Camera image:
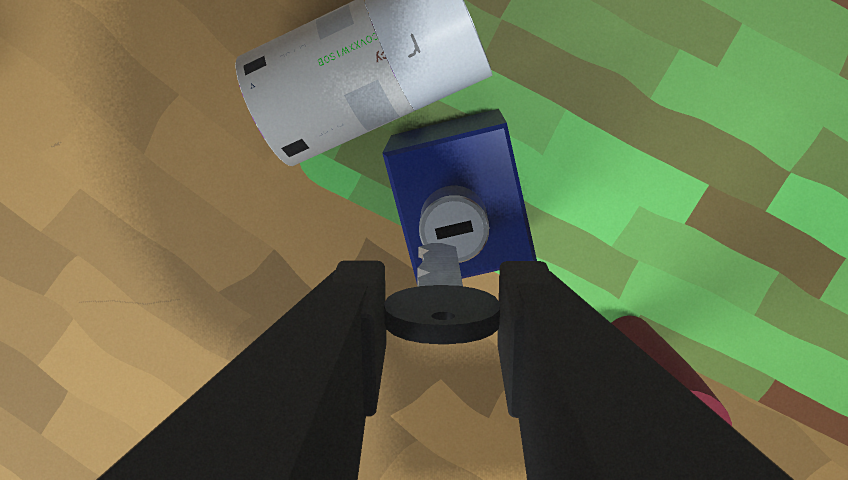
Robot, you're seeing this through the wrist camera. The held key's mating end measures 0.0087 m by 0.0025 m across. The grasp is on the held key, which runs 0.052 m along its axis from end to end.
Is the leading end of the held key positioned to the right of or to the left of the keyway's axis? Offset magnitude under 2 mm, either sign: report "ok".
Left
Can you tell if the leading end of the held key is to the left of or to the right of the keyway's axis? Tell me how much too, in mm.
4.2 mm left
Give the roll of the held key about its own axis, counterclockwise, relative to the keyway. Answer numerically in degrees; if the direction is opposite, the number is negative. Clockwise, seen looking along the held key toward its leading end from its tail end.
-14
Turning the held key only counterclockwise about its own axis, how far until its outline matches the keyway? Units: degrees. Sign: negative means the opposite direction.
+14
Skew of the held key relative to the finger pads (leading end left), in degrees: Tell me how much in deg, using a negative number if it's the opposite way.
+2
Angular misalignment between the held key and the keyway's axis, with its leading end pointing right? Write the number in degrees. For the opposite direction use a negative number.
-2
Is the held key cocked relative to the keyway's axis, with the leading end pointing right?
No
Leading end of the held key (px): (436, 248)
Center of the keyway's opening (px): (454, 230)
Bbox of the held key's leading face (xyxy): [430, 243, 442, 253]
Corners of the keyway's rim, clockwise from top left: (434, 228), (470, 220), (473, 231), (437, 239)
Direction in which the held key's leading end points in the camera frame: [-0.01, -0.27, 0.96]
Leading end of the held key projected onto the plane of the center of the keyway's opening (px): (437, 231)
